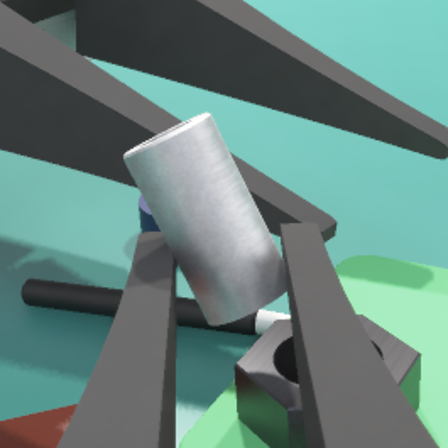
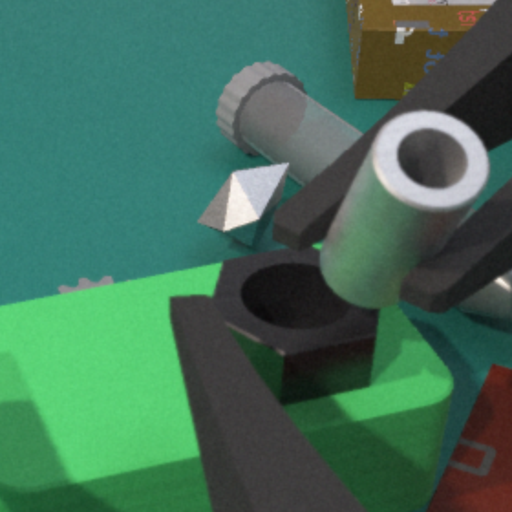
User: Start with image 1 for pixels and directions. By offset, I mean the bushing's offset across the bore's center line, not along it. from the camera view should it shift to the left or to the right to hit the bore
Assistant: to the right
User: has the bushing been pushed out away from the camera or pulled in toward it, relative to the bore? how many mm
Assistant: pulled in toward the camera, 1.4 mm
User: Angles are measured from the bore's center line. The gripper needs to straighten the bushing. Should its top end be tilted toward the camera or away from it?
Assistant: toward
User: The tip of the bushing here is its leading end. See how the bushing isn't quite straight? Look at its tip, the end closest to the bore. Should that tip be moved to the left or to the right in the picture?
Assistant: Left
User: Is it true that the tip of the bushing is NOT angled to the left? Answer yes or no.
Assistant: yes
